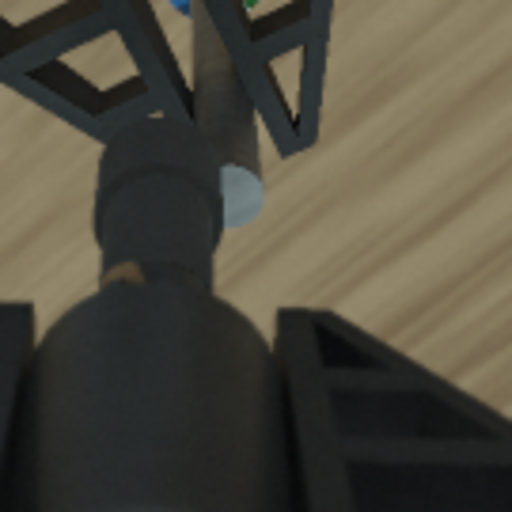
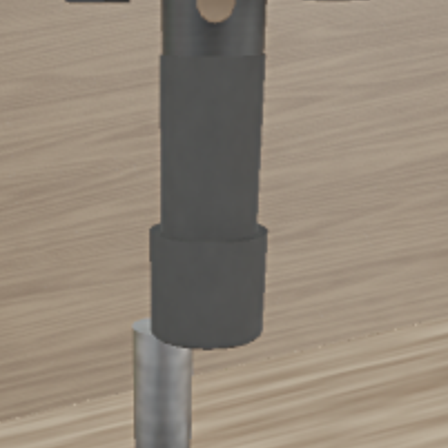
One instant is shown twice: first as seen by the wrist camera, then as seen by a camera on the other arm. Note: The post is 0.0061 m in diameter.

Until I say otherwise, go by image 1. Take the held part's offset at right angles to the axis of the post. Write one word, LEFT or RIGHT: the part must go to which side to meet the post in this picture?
RIGHT

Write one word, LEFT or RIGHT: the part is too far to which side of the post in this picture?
LEFT

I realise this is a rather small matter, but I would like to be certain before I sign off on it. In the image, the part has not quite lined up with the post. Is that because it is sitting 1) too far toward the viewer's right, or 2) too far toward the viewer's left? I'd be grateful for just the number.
2

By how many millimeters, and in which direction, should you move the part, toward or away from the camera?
3.1 mm away from the camera

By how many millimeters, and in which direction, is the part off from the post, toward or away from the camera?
3.1 mm toward the camera

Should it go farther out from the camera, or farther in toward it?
Farther out from the camera, 3.1 mm.
